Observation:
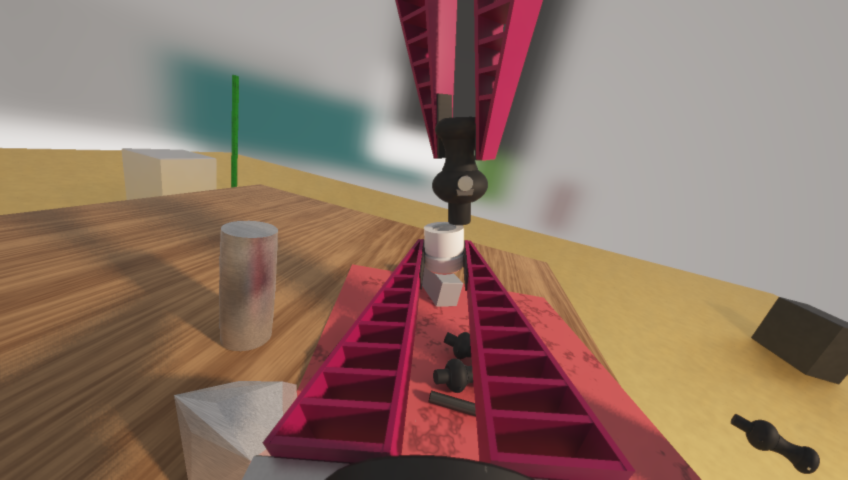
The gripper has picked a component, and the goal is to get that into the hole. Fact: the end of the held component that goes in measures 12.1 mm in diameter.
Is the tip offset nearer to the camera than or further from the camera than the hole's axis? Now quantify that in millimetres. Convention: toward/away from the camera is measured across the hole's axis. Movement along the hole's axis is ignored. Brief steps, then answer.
Tip at (459, 222), hole at (443, 227)
Gap along the axis ≈ 2.2 mm
Pushed straight in, it lands at (459, 226)
Its miss has a component of 0.8 px further from the camera
Scale that way ≈ 0.55 px/mm
Offset = 0.8 / 0.55 = 1.5 mm
So: further, 1.5 mm
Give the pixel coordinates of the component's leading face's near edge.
(459, 225)
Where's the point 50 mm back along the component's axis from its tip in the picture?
(460, 122)
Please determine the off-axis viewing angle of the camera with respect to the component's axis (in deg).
74°
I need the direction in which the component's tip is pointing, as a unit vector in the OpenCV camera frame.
[0.03, 0.95, 0.32]
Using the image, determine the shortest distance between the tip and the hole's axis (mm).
8.5 mm
